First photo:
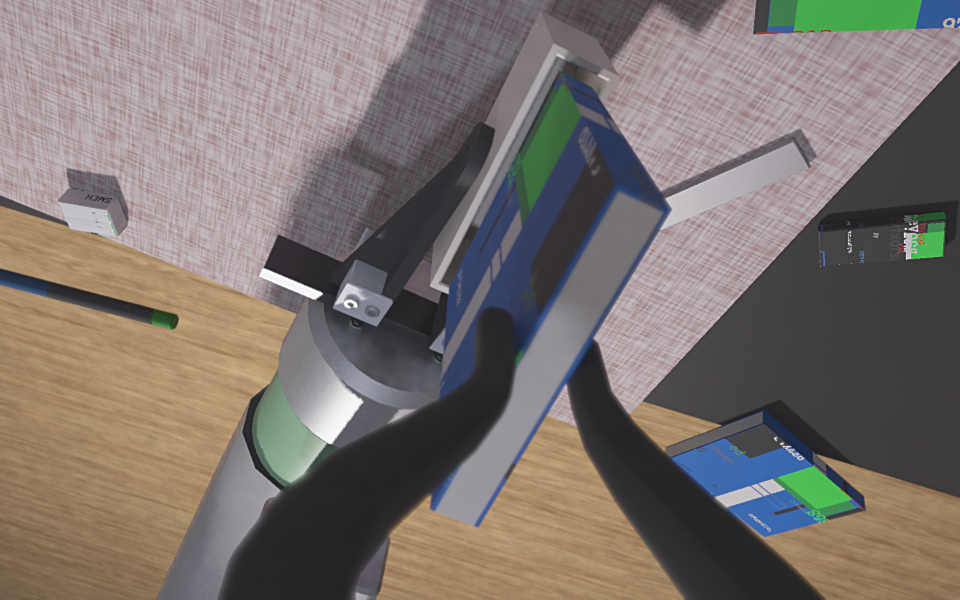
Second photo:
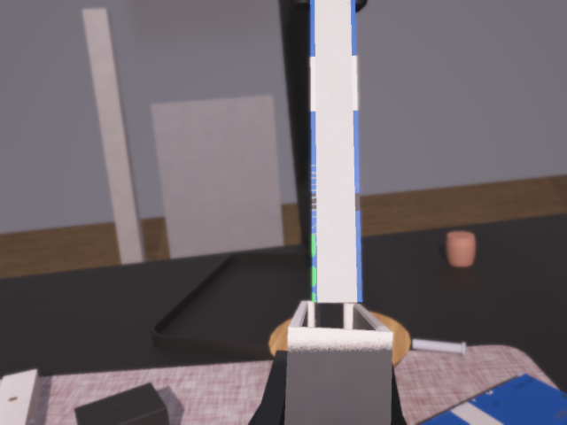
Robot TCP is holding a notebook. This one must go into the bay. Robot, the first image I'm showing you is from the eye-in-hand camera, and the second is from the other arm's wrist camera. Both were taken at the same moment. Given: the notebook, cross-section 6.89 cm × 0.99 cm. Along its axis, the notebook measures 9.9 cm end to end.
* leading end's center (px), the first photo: (516, 192)
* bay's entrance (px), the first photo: (518, 188)
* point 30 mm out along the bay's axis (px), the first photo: (524, 234)
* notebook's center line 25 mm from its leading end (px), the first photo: (520, 223)
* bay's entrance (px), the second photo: (333, 312)
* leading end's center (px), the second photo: (332, 302)
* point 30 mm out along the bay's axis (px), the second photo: (337, 199)
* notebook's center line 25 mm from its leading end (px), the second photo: (331, 209)
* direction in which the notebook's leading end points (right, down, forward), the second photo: [0.00, 0.99, -0.17]
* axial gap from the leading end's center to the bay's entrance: 2.6 mm
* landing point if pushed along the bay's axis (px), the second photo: (332, 312)
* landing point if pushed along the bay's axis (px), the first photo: (516, 189)

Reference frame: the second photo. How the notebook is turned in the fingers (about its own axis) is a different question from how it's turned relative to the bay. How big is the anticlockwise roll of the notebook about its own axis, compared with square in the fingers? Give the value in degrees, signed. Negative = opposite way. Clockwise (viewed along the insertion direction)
-6

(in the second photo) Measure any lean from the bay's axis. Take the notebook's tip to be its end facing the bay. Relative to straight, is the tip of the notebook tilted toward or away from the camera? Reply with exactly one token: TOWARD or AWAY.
TOWARD

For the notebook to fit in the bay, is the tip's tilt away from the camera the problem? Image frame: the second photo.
No

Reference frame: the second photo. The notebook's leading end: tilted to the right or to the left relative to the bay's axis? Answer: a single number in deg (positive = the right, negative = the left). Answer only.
3

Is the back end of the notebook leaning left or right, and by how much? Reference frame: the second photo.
Left, 3°
